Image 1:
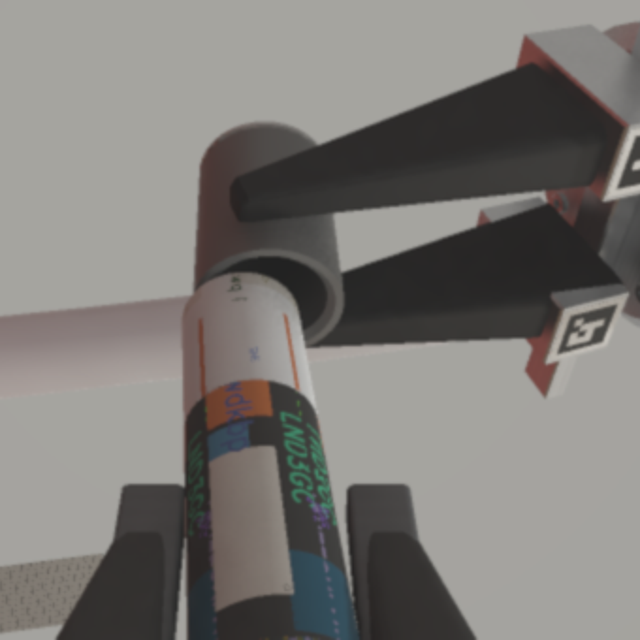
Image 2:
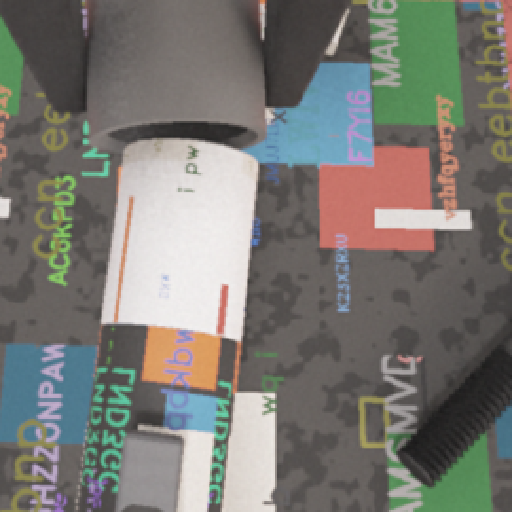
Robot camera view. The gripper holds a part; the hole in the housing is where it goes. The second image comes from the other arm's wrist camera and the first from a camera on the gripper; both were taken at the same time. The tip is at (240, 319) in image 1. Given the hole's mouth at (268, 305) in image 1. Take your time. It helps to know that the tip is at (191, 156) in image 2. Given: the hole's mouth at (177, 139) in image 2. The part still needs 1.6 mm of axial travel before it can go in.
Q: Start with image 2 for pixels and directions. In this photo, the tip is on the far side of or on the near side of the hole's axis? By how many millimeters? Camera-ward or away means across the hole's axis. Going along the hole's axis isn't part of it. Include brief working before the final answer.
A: Image 2: tip at (191, 156), hole at (177, 139)
Image 1: tip at (240, 319), hole at (268, 305)
Let g be the gap along the axis, d the offset away from image 2's camera, and s the offset to the right in image 2
s ≈ 2.0 mm
In image 2 it looks 2.6 mm out along the axis: 0.98 g + 0.21 d = 2.6
In image 1 it looks -5.1 mm across the axis (right is positive): -1.0 d - 0.06 s = -5.1
Solving: g = 1.6 mm, d = 5.0 mm
=> 5.0 mm to the far side
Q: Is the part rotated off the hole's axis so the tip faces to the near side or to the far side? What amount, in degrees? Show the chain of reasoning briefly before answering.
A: If it were straight, the part would be seen about 79° from end-on
It's seen about 75° from end-on
Its back end leans 79 - 75 = 4° to the near side, so its tip points to the far side
=> 4° to the far side
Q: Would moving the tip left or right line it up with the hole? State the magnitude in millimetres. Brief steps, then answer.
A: Tip at (191, 156), hole at (177, 139)
Gap along the axis ≈ 1.6 mm
Pushed straight in, it lands at (190, 146)
Its miss has a component of 12.9 px right
Scale that way ≈ 6.46 px/mm
Offset = 12.9 / 6.46 = 2.0 mm
=> 2.0 mm left
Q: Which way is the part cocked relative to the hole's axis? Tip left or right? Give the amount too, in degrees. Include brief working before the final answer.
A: Tip at (191, 156)
30 mm back along its center line: (168, 350)
If it were straight, that would be at (198, 352)
The difference has a component of 30.2 px left
At about 6.69 px/mm, that's 30.2 / 6.69 = 4.5 mm
Its back end leans asin(4.5 / 30) = 9° that way, so its tip points right
=> 9° right
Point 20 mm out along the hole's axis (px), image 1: (270, 393)
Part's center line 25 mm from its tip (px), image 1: (250, 418)
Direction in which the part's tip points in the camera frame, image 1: [-0.09, -0.52, 0.85]
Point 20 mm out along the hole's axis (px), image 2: (182, 271)
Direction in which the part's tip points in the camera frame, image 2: [0.12, -0.95, 0.29]
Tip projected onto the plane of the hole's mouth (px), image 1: (240, 312)
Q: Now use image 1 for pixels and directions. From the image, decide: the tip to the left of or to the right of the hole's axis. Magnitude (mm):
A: 5.1 mm left
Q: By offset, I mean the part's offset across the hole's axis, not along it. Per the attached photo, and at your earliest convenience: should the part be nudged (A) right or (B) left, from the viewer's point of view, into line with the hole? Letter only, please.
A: A
